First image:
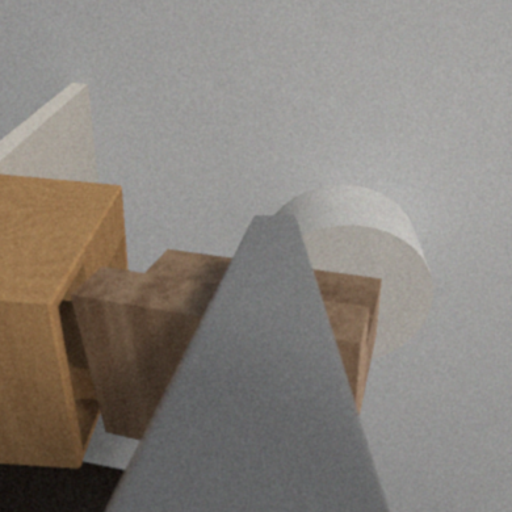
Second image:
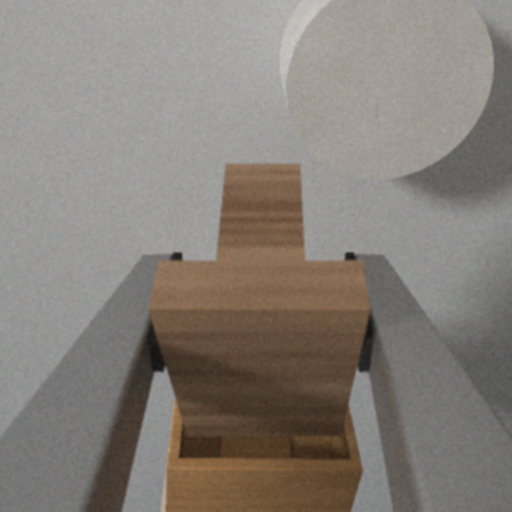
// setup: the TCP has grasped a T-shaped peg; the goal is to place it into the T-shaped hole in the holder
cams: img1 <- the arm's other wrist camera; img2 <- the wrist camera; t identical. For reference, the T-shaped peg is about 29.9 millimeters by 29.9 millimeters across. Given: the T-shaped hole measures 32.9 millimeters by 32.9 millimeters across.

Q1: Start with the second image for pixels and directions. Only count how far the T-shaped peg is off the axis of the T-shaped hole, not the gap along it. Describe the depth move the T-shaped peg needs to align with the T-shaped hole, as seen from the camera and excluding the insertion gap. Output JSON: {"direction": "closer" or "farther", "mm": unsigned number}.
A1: {"direction": "closer", "mm": 1.4}

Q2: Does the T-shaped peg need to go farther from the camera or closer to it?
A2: Closer to the camera, by 1.4 mm.

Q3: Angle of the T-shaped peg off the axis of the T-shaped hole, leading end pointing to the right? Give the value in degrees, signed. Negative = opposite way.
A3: +4
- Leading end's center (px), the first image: [135, 316]
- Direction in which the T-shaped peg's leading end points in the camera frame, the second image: [0.00, 0.71, 0.71]
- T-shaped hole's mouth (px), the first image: [102, 318]
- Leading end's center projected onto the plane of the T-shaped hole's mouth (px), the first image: [104, 314]
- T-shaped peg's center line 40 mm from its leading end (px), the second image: [261, 243]
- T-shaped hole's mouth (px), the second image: [262, 388]

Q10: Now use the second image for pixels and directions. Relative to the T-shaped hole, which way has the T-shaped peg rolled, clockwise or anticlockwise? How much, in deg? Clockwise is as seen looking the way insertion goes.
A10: Clockwise, 3°
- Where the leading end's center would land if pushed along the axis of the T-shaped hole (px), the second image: [262, 383]
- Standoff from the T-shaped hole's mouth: 0.57 cm
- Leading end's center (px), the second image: [265, 364]
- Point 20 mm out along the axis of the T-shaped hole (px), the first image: [210, 327]
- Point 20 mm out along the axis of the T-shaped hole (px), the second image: [272, 318]

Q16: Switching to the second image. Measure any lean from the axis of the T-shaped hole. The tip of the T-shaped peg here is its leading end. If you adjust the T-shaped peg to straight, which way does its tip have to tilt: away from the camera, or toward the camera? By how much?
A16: Toward the camera, 16 degrees
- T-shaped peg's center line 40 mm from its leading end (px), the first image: [344, 353]

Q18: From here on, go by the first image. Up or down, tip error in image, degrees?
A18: Up 5°

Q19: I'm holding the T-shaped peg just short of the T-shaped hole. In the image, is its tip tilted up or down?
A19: Up
